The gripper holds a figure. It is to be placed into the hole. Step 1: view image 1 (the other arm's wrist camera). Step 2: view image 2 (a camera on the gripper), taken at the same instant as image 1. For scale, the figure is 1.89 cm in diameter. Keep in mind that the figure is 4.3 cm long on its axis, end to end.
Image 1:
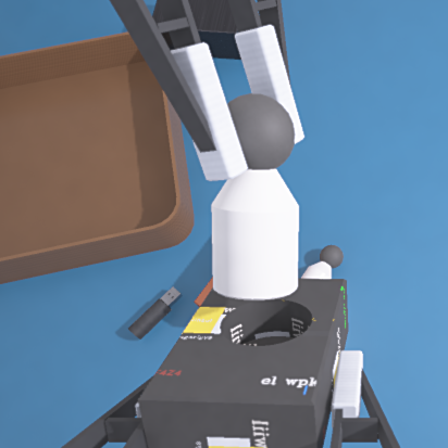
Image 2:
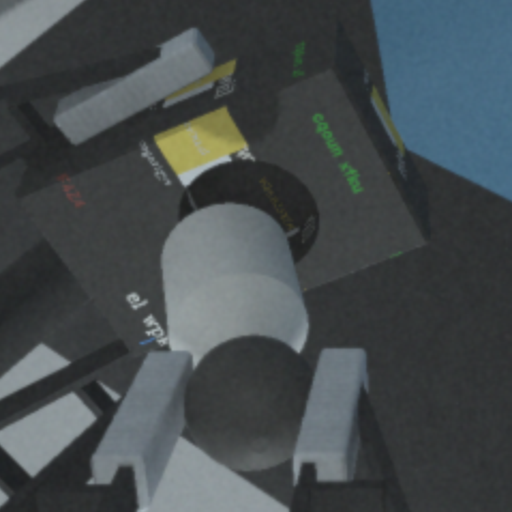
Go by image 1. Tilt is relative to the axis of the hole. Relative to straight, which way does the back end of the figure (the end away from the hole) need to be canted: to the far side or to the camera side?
Camera side
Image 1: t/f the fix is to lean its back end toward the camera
true
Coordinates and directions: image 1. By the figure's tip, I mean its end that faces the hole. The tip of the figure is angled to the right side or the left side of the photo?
It is angled to the left side.
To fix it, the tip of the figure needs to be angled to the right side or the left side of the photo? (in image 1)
It needs to be angled to the right side.
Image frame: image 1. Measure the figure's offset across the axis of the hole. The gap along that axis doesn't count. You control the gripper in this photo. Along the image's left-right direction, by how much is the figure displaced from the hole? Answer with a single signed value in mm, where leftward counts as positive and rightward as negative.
+1.7 mm
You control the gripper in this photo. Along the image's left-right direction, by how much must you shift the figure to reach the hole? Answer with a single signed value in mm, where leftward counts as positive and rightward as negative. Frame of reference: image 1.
-1.7 mm
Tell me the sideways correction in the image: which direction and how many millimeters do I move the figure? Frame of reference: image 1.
Right, 1.7 mm
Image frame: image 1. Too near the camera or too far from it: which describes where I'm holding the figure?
Too near the camera.
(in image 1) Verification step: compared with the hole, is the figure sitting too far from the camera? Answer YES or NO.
NO
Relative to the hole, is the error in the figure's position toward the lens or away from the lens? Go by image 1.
Toward the lens
